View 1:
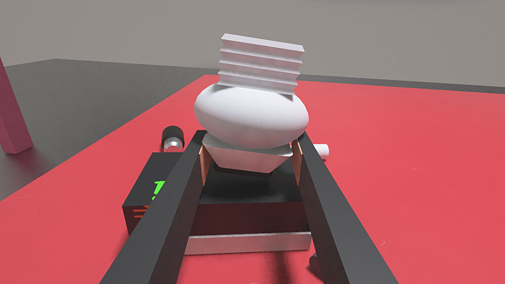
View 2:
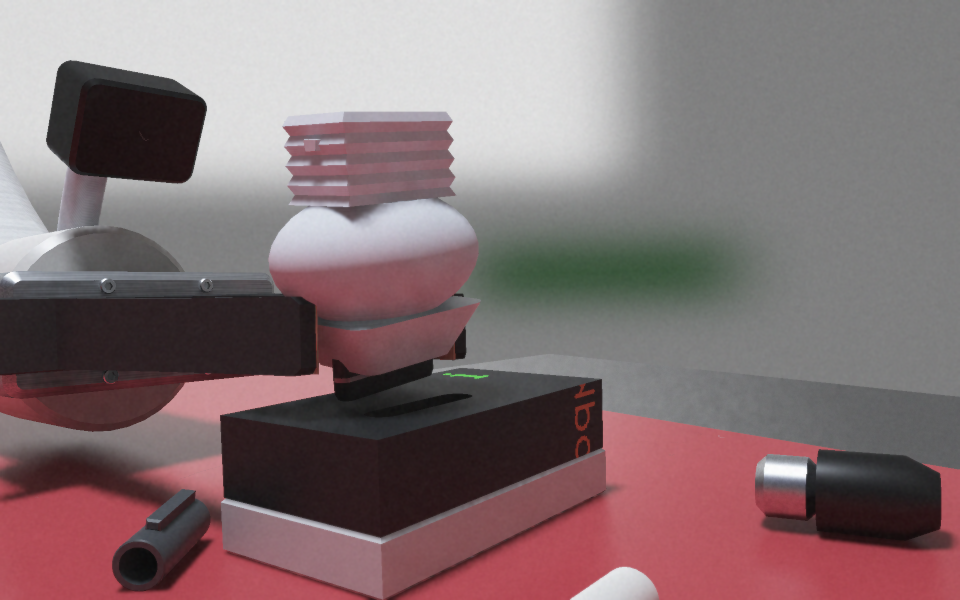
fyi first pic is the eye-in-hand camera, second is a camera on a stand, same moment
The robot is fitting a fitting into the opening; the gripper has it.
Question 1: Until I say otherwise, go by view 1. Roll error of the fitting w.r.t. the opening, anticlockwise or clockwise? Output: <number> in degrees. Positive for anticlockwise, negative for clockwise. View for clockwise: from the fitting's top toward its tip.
-5
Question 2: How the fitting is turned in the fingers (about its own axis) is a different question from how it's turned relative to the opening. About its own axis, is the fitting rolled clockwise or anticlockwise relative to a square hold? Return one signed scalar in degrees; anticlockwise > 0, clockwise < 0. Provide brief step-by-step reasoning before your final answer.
Across its tip, its midline runs from [215, 169] to [269, 176]
Square in the fingers, that would run from [215, 169] to [269, 176]
So it's rolled about 0°
Final answer: 0
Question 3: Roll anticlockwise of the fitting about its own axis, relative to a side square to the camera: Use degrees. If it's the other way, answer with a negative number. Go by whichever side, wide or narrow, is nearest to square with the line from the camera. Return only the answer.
3
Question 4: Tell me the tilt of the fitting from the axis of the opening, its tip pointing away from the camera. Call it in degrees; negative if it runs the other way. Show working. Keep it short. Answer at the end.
If it were straight, the fitting would be seen about 57° from end-on
It's seen about 62° from end-on
Its top leans 62 - 57 = 5° further from the camera, so its tip points nearer to the camera
Final answer: -5
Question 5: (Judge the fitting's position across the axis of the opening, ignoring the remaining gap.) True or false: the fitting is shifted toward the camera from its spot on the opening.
True
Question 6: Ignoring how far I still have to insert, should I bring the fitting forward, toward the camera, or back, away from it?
I should bring it back.
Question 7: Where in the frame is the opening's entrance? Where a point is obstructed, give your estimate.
[243, 166]
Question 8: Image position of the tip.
[243, 172]
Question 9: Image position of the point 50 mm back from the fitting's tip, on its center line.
[257, 77]
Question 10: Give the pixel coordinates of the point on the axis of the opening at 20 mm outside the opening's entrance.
[244, 135]
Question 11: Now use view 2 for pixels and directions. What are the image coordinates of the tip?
[386, 385]
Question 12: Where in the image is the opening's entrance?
[421, 404]
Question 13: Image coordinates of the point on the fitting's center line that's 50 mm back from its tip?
[373, 184]
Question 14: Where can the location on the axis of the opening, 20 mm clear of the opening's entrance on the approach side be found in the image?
[418, 321]
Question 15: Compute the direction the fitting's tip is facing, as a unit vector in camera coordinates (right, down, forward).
[0.04, 0.98, 0.19]
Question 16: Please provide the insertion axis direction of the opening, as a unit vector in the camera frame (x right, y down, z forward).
[0.02, 1.00, 0.07]
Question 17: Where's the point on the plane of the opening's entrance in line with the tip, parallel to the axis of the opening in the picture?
[387, 399]
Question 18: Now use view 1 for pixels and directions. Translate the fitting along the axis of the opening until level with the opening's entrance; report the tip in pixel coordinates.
[242, 178]
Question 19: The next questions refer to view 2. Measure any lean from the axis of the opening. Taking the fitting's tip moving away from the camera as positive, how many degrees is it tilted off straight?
7°
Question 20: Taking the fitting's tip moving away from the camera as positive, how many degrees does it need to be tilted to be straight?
-7°
